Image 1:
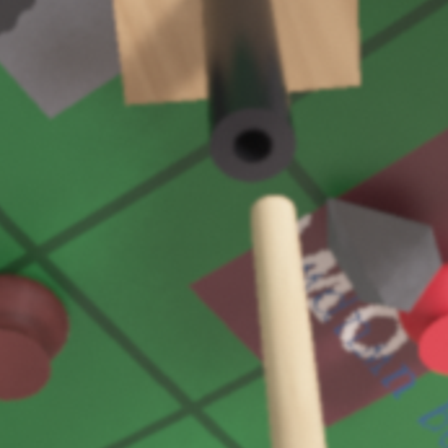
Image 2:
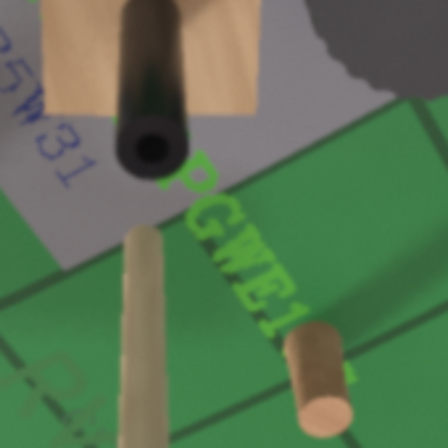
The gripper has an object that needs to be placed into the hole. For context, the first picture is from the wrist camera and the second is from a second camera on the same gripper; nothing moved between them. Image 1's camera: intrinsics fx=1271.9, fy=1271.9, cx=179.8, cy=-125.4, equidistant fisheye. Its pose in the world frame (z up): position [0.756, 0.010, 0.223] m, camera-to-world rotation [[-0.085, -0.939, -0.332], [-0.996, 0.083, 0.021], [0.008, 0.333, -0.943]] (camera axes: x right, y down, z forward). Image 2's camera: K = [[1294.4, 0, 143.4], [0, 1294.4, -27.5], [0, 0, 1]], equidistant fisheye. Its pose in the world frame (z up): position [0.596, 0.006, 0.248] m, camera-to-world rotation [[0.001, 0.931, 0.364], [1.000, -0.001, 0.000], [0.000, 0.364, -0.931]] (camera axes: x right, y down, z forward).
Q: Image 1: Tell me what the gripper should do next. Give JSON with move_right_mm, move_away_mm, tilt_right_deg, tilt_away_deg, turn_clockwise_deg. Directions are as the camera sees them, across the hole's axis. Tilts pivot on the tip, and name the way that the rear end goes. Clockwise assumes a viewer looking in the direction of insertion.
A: {"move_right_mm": -1.2, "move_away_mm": 2.8, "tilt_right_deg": 0, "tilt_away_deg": -9, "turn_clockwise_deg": 0}
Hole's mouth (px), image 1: (252, 146)
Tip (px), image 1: (272, 212)
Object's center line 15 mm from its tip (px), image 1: (284, 323)
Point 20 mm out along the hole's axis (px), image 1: (264, 249)
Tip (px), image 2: (143, 240)
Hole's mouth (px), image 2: (152, 148)
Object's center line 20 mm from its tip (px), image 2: (143, 316)
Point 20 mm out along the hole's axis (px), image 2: (153, 231)
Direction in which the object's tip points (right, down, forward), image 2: [0.00, -0.21, 0.98]
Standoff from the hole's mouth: 18 mm
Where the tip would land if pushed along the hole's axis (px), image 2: (143, 167)
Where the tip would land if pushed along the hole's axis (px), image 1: (261, 123)
